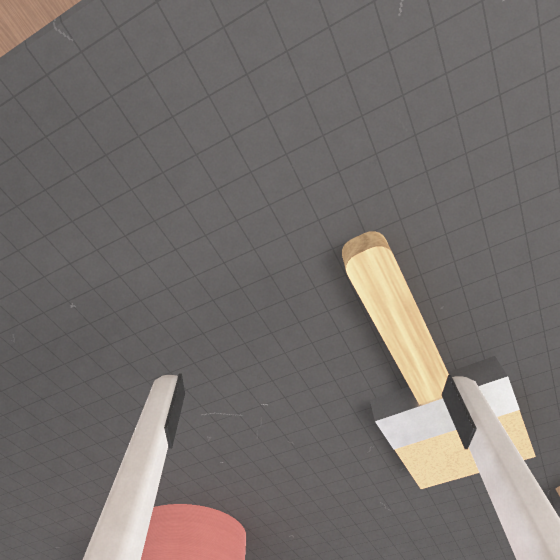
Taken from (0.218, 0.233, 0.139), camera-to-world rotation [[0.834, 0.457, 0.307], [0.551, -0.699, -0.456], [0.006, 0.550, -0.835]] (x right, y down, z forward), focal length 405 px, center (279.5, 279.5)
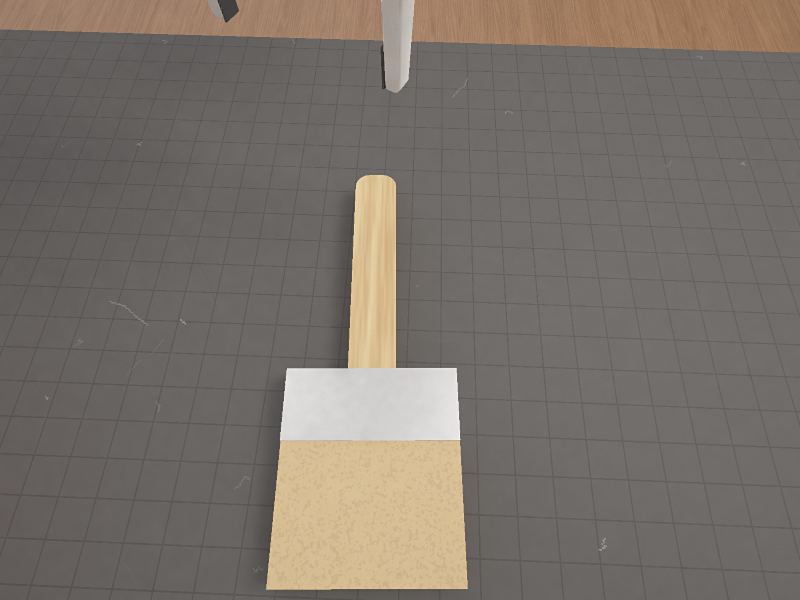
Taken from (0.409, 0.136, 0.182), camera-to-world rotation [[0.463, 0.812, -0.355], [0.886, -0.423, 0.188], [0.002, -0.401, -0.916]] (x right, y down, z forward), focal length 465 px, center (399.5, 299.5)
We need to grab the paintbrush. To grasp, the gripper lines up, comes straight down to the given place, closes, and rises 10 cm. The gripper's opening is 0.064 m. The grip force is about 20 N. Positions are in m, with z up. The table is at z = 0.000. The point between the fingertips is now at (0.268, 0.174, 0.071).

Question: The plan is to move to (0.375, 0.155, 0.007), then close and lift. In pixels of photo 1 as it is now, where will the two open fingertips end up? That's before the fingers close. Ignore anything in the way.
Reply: (395, 390) and (527, 391)

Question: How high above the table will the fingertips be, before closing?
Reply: 0.007 m

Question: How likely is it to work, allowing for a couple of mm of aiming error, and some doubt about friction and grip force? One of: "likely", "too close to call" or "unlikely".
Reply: likely

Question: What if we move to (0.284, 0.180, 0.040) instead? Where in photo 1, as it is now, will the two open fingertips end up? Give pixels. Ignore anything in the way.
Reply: (258, 319) and (461, 320)

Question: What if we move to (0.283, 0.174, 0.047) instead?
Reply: (243, 342) and (452, 343)

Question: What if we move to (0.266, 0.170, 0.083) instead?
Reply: (159, 435) and (445, 436)

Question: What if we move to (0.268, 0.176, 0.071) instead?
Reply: (188, 377) and (451, 379)

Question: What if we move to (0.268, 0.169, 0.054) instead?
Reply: (186, 349) and (410, 351)

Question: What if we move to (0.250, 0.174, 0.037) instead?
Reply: (150, 274) and (363, 276)
